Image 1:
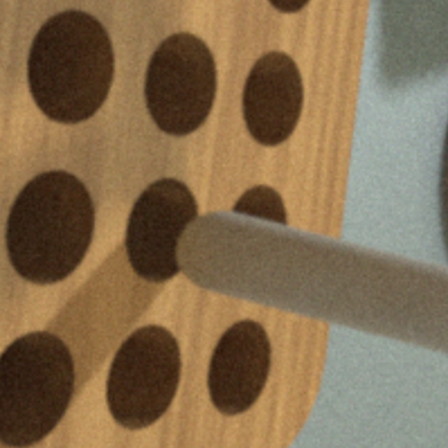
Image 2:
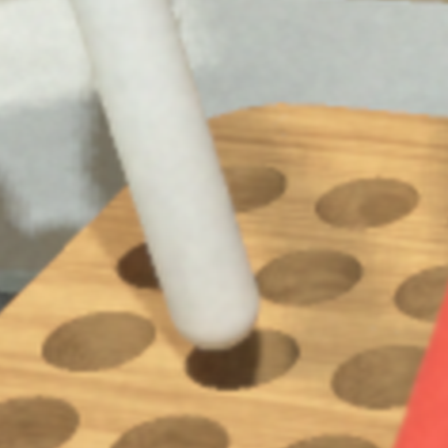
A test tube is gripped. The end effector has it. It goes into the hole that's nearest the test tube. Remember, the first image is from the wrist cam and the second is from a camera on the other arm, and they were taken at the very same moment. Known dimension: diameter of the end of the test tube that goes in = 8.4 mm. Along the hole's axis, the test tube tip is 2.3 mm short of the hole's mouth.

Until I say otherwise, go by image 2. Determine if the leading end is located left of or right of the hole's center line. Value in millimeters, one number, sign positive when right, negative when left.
-1.2

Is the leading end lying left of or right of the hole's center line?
left

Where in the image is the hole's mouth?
[242, 358]

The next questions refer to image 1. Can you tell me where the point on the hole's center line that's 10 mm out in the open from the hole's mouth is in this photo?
[246, 241]

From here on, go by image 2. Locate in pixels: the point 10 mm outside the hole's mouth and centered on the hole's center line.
[229, 267]

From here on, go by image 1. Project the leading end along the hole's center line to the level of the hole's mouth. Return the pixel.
[167, 239]

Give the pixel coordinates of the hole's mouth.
[163, 230]

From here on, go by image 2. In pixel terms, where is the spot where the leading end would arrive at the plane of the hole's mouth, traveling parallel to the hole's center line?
[229, 361]

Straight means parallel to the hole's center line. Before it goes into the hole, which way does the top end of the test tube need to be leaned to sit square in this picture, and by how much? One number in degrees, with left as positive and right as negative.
-8°

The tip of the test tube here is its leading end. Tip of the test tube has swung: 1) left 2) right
2

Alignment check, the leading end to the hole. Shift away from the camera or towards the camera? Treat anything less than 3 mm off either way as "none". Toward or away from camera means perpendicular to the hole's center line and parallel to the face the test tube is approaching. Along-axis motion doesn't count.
none

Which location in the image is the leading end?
[226, 340]

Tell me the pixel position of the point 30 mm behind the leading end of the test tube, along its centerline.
[140, 67]

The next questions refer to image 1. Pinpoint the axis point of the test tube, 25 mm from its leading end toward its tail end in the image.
[403, 298]

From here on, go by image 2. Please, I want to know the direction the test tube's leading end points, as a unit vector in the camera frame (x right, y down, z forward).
[0.18, 0.89, 0.41]

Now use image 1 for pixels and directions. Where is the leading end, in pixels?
[186, 242]
